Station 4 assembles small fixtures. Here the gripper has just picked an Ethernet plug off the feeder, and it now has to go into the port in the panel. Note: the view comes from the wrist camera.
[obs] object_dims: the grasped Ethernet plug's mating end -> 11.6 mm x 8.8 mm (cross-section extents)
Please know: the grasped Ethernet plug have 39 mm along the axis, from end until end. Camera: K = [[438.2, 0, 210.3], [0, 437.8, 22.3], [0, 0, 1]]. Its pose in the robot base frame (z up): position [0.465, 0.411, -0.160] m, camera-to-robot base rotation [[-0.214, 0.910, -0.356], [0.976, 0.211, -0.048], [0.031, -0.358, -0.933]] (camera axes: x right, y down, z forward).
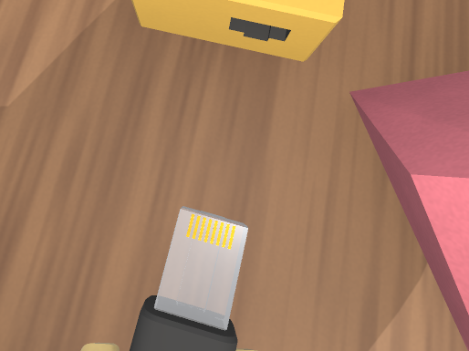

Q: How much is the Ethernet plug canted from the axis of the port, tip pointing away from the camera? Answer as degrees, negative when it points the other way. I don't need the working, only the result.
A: 0

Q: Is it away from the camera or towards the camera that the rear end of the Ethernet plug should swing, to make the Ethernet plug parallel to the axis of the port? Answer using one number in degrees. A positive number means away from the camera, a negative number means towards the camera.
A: 0

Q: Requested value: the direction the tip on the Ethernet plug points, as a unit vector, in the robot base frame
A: [-1.00, 0.04, 0.01]

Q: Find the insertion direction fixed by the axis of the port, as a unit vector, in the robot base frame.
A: [-1.00, 0.00, 0.00]

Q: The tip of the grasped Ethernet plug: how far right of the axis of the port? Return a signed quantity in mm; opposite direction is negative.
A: -1.6

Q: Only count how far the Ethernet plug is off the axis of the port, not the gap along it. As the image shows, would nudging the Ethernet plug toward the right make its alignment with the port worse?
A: No

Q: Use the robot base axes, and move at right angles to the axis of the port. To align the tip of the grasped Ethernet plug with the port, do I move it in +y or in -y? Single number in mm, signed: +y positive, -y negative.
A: +1.6

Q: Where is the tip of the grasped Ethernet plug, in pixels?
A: (213, 215)

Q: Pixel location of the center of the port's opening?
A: (258, 29)

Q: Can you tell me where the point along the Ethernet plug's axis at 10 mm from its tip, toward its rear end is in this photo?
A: (198, 279)

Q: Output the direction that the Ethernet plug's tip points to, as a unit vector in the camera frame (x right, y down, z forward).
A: [0.25, -0.90, 0.35]

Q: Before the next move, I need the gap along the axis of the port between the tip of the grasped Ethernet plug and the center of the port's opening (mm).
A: 35.3

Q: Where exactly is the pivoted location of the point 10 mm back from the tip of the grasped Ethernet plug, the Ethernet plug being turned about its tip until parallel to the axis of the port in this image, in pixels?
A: (200, 280)

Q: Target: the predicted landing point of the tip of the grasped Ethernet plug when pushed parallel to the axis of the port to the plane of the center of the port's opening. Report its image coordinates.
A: (251, 27)
